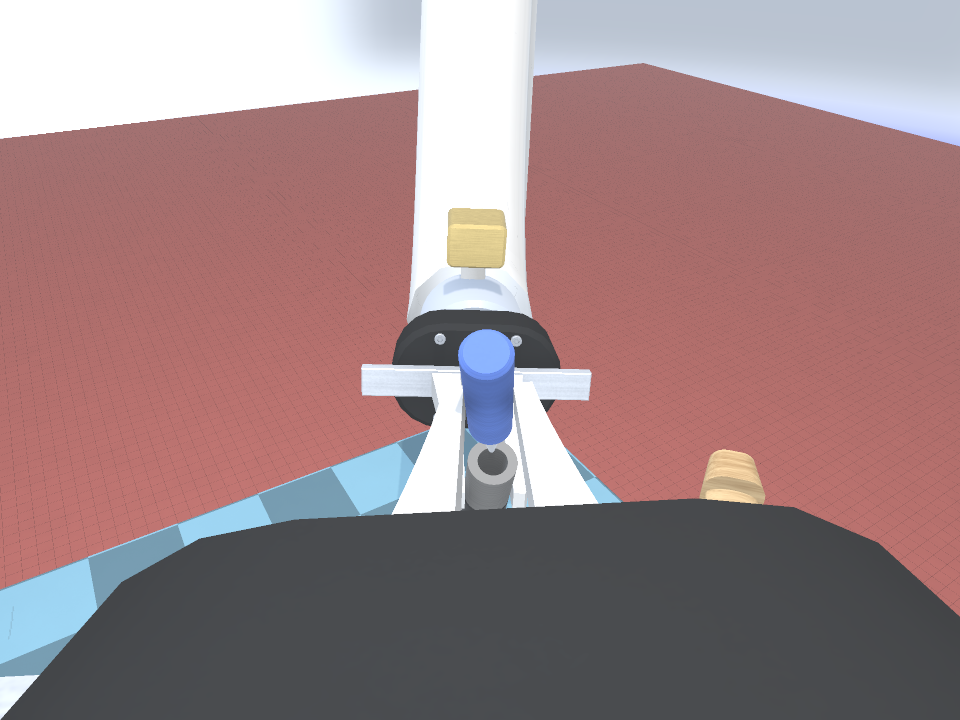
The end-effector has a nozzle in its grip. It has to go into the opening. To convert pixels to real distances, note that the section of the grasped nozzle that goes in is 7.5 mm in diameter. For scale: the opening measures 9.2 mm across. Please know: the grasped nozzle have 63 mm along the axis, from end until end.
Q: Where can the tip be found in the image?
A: x=491, y=450
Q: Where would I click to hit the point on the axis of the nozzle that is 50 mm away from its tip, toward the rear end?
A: x=487, y=379
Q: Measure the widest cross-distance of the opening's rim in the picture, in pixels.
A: 30 px
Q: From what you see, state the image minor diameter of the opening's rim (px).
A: 27 px
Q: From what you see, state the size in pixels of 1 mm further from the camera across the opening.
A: 3.0
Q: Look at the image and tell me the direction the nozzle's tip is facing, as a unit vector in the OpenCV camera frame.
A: [0.03, 0.42, 0.91]
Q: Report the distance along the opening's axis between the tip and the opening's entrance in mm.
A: 11.4 mm
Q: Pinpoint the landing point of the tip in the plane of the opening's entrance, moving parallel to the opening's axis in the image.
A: x=488, y=467
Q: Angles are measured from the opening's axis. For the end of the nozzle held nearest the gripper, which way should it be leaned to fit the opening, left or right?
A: right
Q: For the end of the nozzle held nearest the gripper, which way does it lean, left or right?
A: left
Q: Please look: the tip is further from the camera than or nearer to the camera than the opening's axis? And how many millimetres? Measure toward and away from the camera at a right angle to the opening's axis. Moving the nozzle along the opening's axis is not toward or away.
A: Nearer, 2.4 mm
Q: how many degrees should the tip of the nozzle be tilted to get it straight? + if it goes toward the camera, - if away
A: +10°
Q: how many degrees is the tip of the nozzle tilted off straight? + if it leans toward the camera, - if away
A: -10°
